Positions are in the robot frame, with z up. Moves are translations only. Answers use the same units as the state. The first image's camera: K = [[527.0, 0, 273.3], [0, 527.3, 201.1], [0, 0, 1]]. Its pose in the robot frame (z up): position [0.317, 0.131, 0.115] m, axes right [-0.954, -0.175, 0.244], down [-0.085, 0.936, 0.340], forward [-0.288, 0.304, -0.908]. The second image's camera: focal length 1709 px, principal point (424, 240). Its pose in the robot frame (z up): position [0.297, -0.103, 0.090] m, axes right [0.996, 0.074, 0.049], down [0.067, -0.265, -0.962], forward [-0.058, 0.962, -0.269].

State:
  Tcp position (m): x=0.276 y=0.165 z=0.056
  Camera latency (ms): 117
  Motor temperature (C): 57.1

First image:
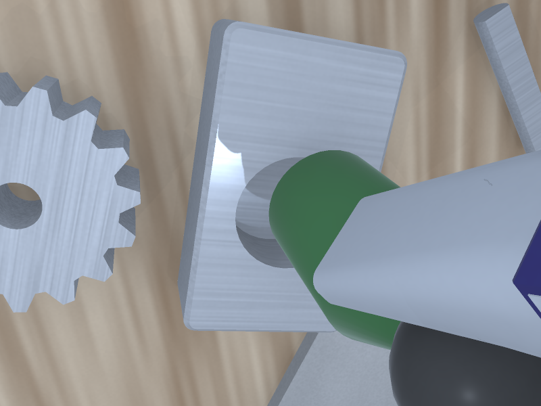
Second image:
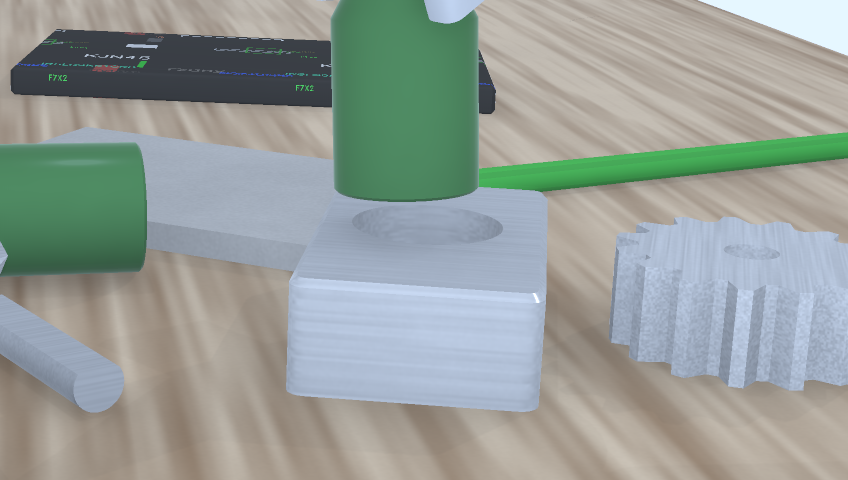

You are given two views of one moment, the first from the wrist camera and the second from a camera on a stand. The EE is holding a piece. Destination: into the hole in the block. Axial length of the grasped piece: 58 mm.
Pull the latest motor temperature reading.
57.1 C
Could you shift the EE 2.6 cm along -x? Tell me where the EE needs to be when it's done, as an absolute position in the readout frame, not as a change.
x=0.250 y=0.165 z=0.056
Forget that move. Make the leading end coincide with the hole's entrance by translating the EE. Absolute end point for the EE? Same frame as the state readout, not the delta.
x=0.279 y=0.170 z=0.049
